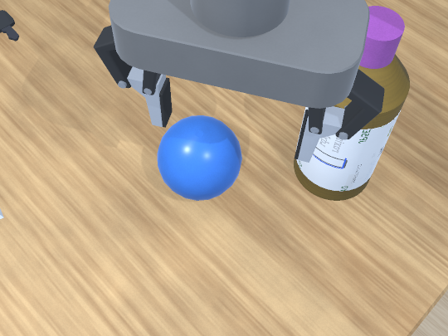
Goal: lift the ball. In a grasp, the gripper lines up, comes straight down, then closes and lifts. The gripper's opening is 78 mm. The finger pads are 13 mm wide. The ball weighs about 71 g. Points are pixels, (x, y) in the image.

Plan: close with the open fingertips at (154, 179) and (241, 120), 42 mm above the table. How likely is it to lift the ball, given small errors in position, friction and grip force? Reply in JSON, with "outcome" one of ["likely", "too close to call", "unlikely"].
{"outcome": "too close to call"}
